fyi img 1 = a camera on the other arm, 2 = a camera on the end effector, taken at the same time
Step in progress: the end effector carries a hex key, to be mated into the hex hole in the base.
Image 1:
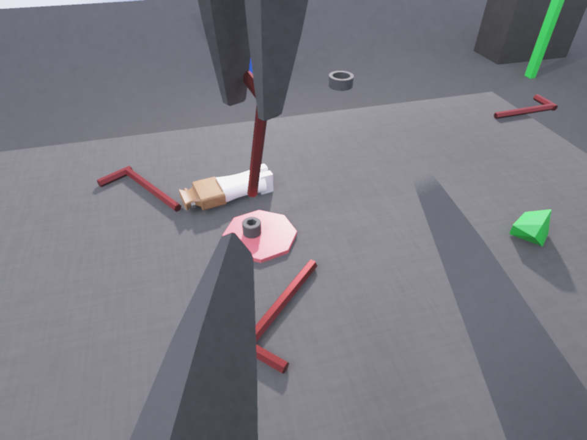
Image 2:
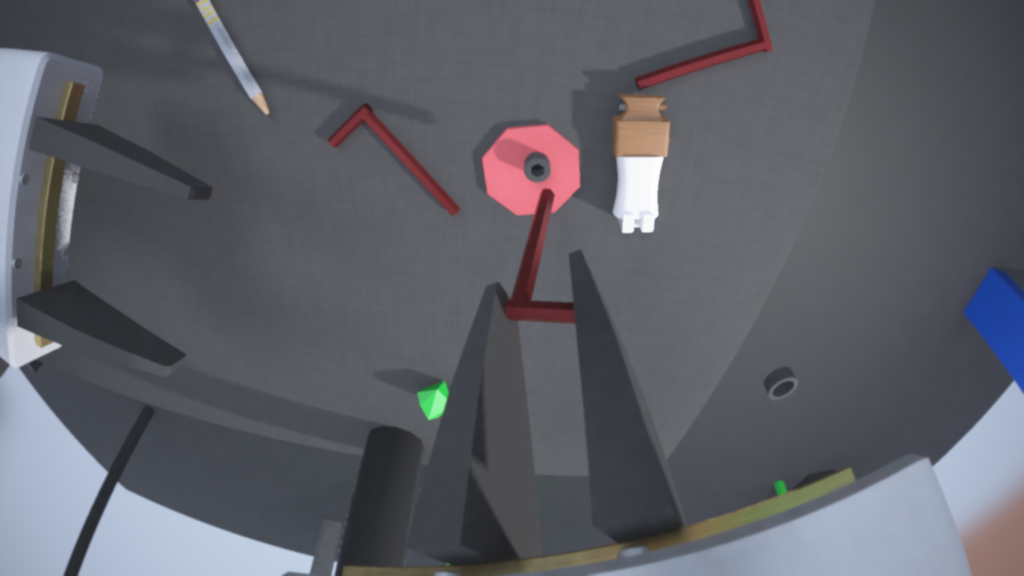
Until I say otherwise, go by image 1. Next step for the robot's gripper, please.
Tilt the hex key's back end 8 deg left and 8 deg farther from the camera, pivoting on its tip. Twist it 22 deg counterclockwise, as seen from its back end. Shift the hex key 2 mm left and 4 mm closer to the camera. Then slide it straight in.
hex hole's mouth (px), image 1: [251, 222]
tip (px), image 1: [252, 194]
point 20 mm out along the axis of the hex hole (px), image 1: [249, 198]
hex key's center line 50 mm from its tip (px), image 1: [259, 130]
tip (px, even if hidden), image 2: [547, 194]
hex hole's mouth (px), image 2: [537, 170]
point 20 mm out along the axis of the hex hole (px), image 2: [538, 187]
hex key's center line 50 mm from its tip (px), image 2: [529, 267]
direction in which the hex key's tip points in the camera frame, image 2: [0.19, -0.67, 0.72]
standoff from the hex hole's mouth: 20 mm
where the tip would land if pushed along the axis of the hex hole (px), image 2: [545, 176]
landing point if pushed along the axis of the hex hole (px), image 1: [253, 217]
